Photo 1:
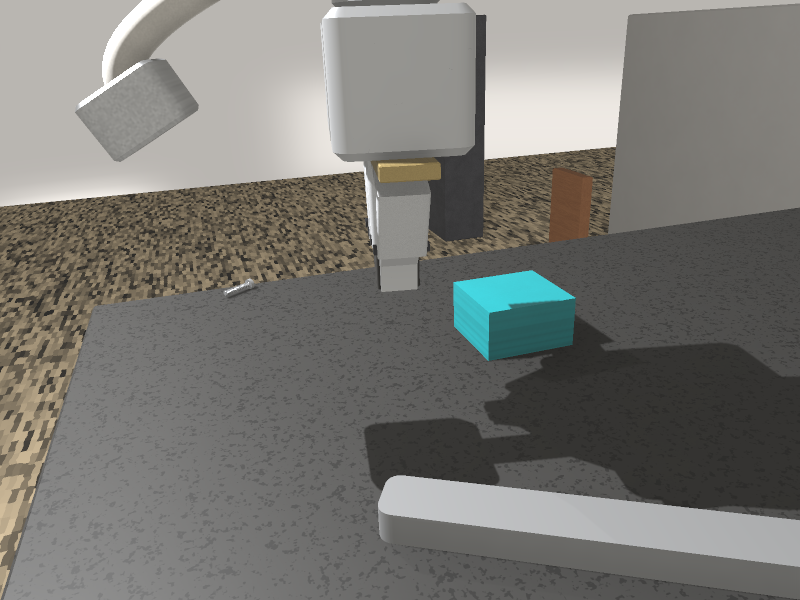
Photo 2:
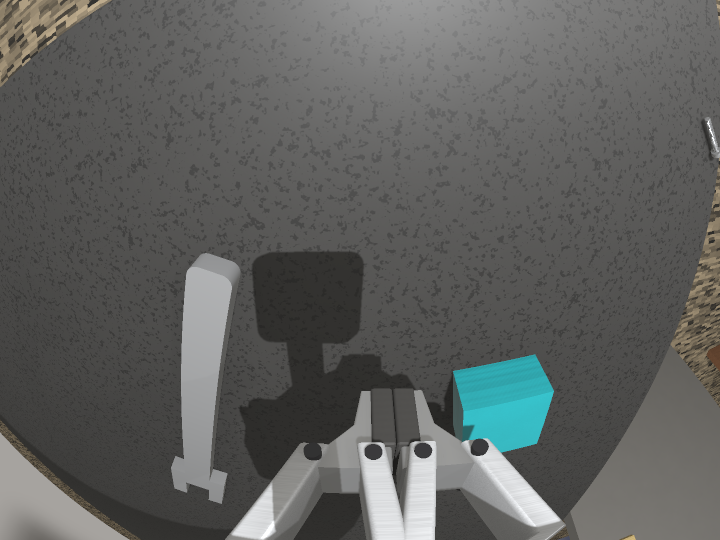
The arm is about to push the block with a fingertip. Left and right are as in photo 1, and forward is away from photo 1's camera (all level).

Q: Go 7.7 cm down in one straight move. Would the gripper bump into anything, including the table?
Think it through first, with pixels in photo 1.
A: Path of the gripper's tip: (397, 283) to (402, 426)
Height above the table: 6.8 cm to -0.9 cm
After 7.0 cm, a finger hits the table at (384, 415).
Answer: Yes
